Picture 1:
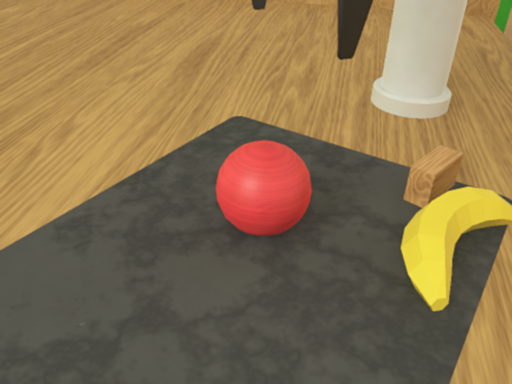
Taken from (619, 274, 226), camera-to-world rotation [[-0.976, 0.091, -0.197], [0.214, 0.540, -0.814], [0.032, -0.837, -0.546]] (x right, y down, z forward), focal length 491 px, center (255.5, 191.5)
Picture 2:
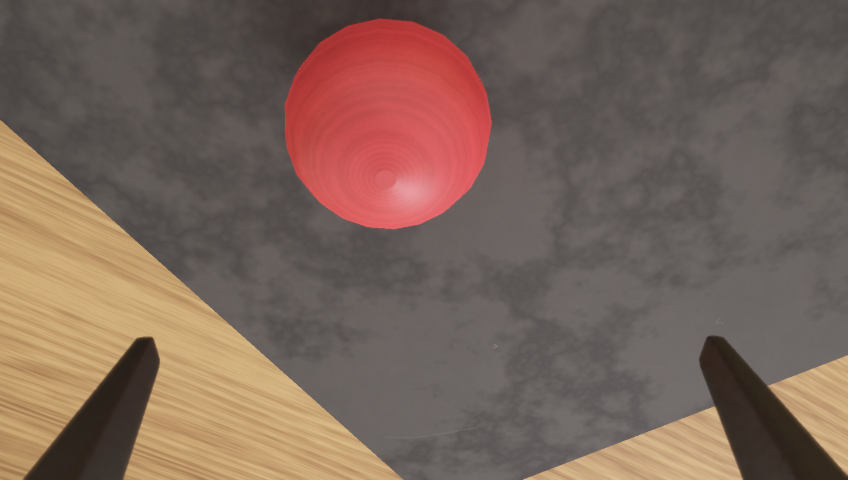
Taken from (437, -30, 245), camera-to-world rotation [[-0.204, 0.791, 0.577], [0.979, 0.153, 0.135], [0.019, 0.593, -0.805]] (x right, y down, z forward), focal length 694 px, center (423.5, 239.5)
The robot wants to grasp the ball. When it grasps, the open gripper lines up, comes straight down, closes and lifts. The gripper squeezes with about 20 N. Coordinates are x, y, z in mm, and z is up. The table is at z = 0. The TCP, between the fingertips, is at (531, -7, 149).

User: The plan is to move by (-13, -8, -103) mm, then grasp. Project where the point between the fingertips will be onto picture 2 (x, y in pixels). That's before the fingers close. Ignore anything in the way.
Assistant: (406, 70)

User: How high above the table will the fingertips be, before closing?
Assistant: 46 mm

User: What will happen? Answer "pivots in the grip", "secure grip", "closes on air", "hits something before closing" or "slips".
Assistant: slips

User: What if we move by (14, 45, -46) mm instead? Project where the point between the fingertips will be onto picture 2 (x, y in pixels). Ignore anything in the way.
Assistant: (581, 283)

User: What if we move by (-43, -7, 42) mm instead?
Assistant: (466, 343)

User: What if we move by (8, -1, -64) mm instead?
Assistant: (417, 200)
